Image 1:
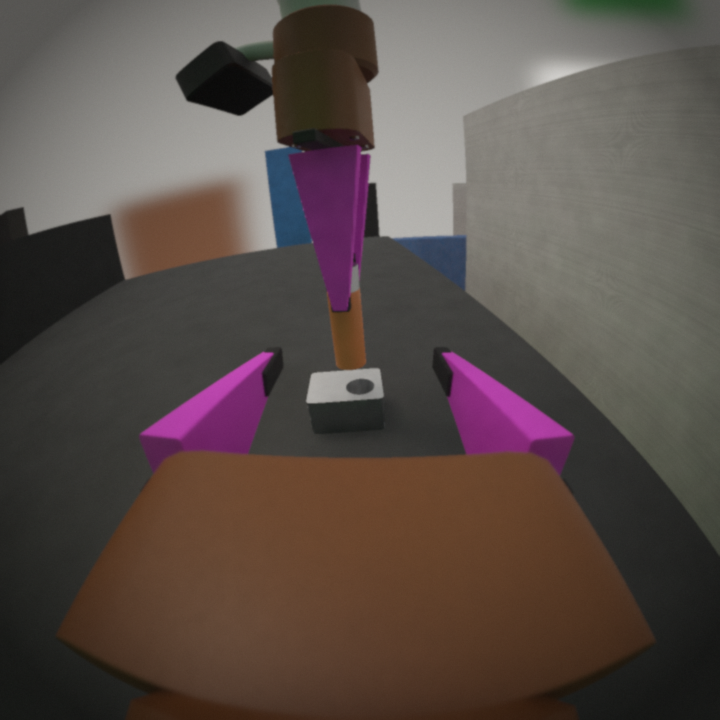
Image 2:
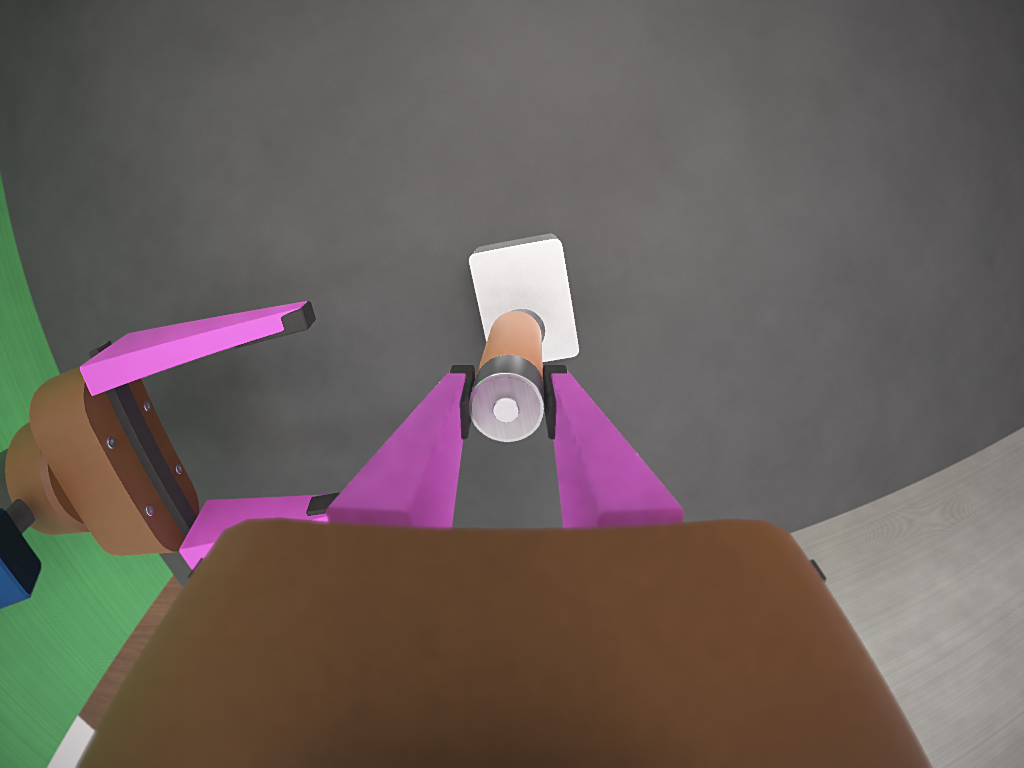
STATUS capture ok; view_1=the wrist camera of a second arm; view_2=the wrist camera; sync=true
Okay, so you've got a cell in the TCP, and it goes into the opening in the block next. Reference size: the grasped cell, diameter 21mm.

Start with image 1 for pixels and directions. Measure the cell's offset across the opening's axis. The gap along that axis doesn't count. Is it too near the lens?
Yes
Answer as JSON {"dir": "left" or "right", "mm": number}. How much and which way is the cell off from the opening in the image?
{"dir": "left", "mm": 5}
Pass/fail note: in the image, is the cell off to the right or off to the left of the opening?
Off to the left
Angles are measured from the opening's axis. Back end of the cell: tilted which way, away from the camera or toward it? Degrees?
Toward the camera, 2°
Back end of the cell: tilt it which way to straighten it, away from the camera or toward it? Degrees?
Away from the camera, 2°
